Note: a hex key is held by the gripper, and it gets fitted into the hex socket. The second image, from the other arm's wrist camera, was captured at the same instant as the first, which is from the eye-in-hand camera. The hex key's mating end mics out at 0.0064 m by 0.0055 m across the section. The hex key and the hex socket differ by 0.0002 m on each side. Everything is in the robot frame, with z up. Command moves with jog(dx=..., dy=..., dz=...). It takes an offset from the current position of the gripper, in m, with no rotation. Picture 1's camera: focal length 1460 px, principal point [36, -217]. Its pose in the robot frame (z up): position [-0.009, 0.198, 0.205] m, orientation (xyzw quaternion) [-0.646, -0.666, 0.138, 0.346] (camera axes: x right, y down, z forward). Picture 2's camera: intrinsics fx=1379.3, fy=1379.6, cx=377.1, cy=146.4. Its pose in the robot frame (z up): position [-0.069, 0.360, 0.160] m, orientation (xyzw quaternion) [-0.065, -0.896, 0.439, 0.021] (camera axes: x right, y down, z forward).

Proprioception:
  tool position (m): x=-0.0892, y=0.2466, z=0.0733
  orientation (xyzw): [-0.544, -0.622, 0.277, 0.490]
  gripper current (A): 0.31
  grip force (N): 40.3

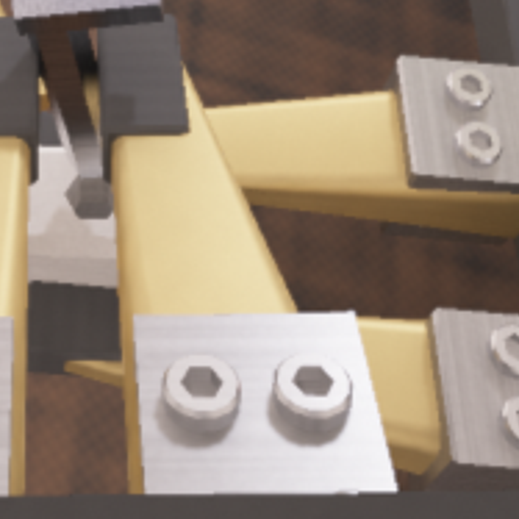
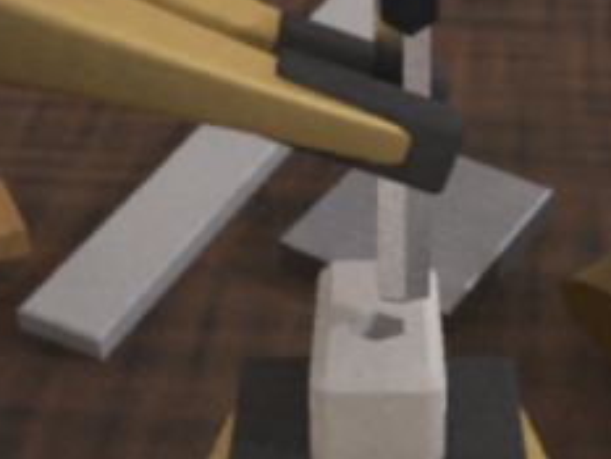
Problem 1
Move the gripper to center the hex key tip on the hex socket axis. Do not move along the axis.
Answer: jog(dx=0.0028, dy=-0.0004, dz=0.0000)
